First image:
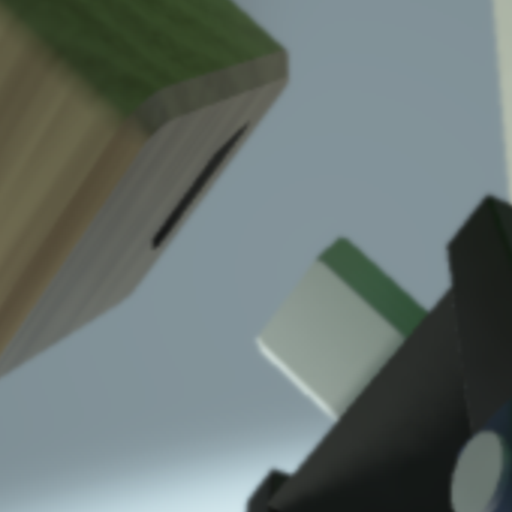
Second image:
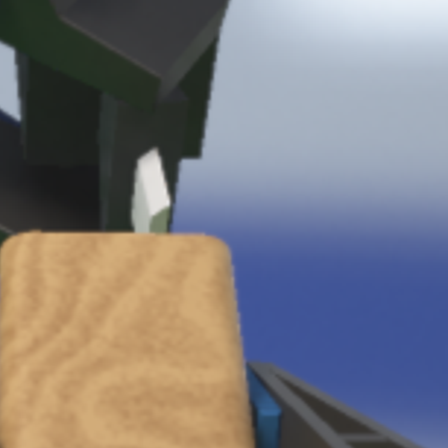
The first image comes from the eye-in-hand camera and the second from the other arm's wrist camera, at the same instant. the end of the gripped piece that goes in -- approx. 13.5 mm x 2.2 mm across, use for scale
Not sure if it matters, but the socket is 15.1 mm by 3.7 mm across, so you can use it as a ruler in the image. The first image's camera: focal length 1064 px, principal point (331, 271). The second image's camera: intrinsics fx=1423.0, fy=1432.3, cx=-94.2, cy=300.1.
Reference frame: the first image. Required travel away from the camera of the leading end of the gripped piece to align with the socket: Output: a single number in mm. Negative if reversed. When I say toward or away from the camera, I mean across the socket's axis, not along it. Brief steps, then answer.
The first image: leading end at (292, 294), socket at (193, 191)
The second image: leading end at (155, 243), socket at (162, 323)
Let g be the gap along the axis, d the offset away from the first image's camera, and s the offset downward in the first image
s ≈ 0.7 mm
In the first image it looks 11.6 mm out along the axis: 0.98 g + 0.21 d = 11.6
In the second image it looks 0.0 mm across the axis (right is positive): 0.93 d - 0.37 s = 0.0
Solving: g = 11.8 mm, d = 0.3 mm
Final answer: -0.3
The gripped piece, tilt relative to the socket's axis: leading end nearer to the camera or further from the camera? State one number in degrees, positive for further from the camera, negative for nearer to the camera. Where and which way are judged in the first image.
6
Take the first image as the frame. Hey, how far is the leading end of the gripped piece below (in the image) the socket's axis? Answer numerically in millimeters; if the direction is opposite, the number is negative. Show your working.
Leading end at (292, 294), socket at (193, 191)
Gap along the axis ≈ 11.8 mm
Pushed straight in, it lands at (188, 198)
Its miss has a component of 8.5 px toward the bottom of the picture
Scale that way ≈ 12.07 px/mm
Offset = 8.5 / 12.07 = 0.7 mm
Final answer: 0.7
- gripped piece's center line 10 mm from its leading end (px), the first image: (381, 378)
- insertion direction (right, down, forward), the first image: [-0.73, -0.68, 0.06]
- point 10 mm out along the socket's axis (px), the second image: (157, 259)
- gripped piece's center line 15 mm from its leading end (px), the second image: (136, 161)
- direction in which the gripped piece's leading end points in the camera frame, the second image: [0.04, 0.73, -0.68]
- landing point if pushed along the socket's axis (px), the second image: (162, 319)
